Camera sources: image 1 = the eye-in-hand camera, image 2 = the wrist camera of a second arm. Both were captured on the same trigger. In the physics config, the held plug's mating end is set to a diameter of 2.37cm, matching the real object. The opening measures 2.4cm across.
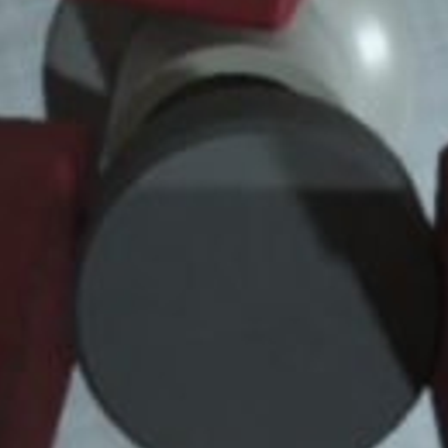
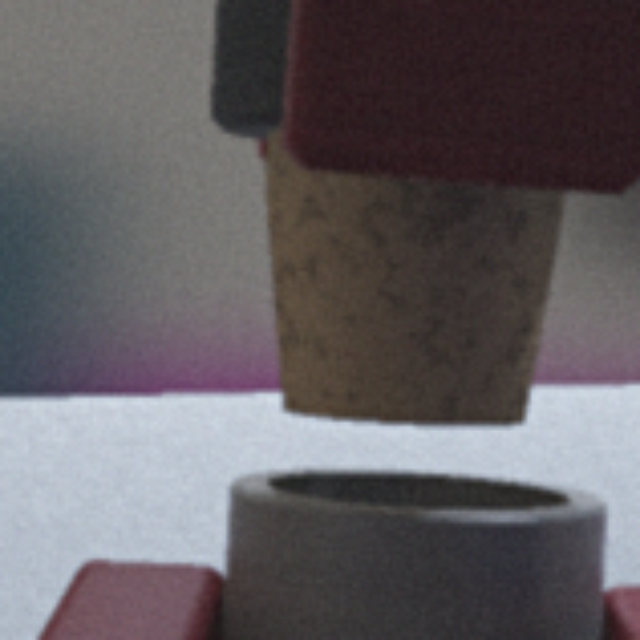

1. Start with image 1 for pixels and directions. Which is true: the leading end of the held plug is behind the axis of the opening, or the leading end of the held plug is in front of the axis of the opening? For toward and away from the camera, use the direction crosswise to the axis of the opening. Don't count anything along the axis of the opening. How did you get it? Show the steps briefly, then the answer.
Image 1: leading end at (248, 183), opening at (234, 177)
Image 2: leading end at (403, 415), opening at (418, 489)
Let g be the gap along the axis, d the offset away from image 1's camera, and s the offset to the right in image 1
s ≈ 1.4 mm
In image 1 it looks 0.7 mm out along the axis: 0.31 g + 0.95 d - 0.01 s = 0.7
In image 2 it looks 5.8 mm out along the axis: 0.99 g + 0.03 d + 0.11 s = 5.8
Solving: g = 5.7 mm, d = -1.1 mm
Answer: in front
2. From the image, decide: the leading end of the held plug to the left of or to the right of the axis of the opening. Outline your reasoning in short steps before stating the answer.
Leading end at (248, 183), opening at (234, 177)
Gap along the axis ≈ 5.7 mm
Pushed straight in, it lands at (246, 167)
Its miss has a component of 13.0 px to the right
Scale that way ≈ 9.03 px/mm
Offset = 13.0 / 9.03 = 1.4 mm
Answer: right
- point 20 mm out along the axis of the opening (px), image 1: (238, 241)
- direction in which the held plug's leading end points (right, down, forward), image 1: [-0.02, -0.10, 0.99]
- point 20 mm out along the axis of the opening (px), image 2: (430, 236)
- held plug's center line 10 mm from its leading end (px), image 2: (410, 289)
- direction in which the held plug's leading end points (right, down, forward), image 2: [-0.05, 1.00, -0.02]
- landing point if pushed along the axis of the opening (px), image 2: (400, 486)
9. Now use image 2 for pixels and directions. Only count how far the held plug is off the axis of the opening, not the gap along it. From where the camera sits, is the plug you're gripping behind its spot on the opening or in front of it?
Behind
